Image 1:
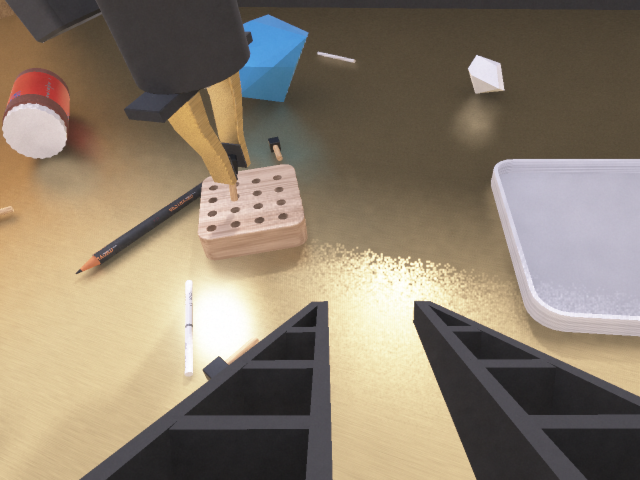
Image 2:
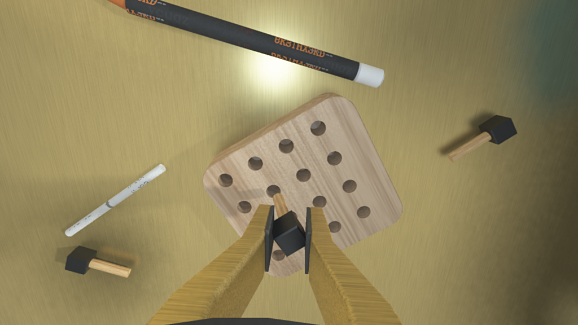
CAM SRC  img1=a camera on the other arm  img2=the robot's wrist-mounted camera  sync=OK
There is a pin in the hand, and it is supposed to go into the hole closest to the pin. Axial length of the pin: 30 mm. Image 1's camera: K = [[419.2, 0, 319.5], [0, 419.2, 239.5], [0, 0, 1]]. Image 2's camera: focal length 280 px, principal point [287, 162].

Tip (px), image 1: [234, 199]
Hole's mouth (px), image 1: [235, 209]
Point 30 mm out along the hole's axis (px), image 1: [224, 172]
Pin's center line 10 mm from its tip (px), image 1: [232, 186]
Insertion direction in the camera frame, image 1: [0.08, 0.74, 0.67]
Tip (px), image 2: [278, 198]
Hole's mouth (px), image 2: [273, 191]
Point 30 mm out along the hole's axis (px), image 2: [273, 227]
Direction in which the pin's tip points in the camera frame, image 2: [-0.18, -0.36, 0.91]
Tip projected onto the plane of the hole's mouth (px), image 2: [278, 191]
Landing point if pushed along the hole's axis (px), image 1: [236, 208]
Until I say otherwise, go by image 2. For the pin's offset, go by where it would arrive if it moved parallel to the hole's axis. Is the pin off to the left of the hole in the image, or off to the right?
It's off to the right.
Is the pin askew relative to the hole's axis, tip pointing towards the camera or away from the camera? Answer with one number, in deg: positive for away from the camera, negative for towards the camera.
-2.4
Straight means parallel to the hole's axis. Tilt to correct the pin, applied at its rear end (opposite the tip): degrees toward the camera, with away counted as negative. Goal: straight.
2.4°
